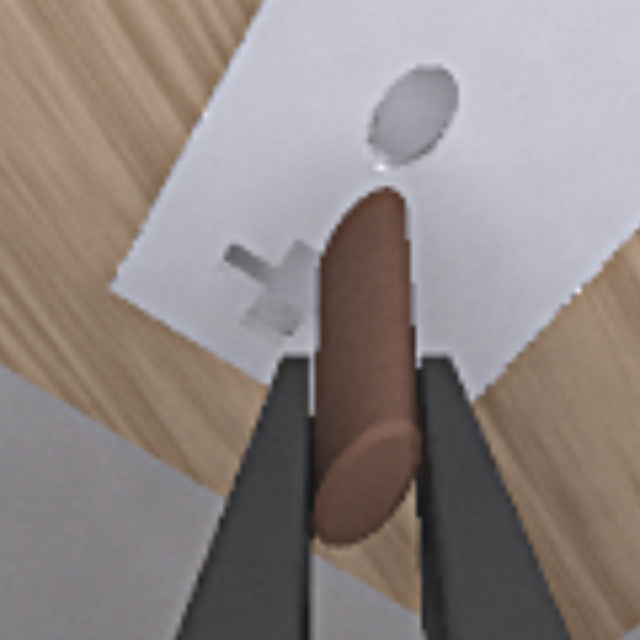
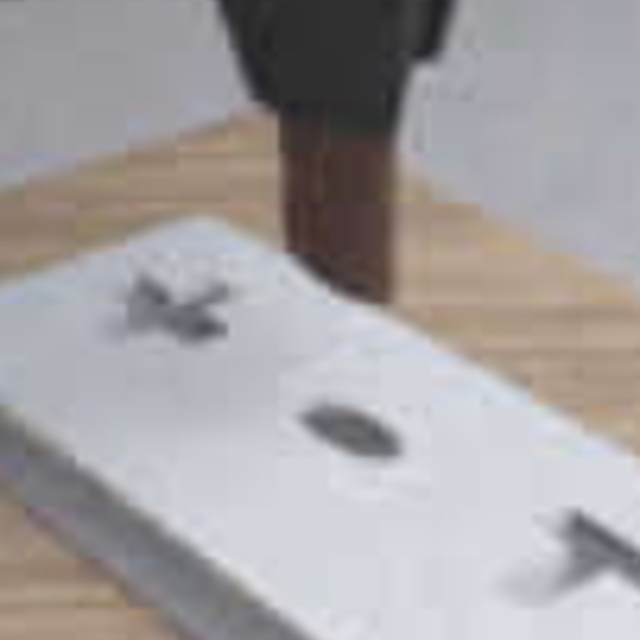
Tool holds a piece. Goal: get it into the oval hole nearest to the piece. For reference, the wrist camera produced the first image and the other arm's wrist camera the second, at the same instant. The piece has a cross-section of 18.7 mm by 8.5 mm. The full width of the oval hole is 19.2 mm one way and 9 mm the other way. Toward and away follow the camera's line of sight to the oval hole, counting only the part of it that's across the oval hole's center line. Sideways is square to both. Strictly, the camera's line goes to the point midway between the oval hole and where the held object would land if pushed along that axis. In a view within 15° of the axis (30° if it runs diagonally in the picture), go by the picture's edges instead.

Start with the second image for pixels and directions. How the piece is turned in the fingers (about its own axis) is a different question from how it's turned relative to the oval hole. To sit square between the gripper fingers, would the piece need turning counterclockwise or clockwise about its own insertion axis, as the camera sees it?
Counterclockwise

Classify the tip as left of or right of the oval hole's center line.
left

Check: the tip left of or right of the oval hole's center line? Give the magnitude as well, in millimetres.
1.3 mm left

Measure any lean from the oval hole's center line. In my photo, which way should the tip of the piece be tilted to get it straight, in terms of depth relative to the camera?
Toward the camera

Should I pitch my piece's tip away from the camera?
No.

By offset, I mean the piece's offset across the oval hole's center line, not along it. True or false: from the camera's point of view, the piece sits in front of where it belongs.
True

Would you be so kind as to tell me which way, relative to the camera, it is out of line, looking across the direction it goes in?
Toward the camera

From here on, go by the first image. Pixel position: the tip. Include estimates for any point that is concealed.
(361, 244)

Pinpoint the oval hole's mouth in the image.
(410, 121)

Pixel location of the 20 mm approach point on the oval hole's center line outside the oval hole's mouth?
(359, 214)

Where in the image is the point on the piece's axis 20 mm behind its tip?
(363, 346)

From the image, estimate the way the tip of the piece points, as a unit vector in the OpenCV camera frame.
[0.01, -0.62, 0.78]

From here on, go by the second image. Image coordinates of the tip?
(339, 267)

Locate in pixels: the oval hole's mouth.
(347, 426)

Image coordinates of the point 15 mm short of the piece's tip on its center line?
(337, 186)

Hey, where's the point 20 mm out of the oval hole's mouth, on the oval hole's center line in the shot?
(349, 293)

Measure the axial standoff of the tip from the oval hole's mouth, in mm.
24.4

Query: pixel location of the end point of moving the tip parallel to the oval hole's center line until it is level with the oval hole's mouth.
(337, 431)

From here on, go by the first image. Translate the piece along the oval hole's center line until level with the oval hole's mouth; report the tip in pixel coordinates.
(422, 128)
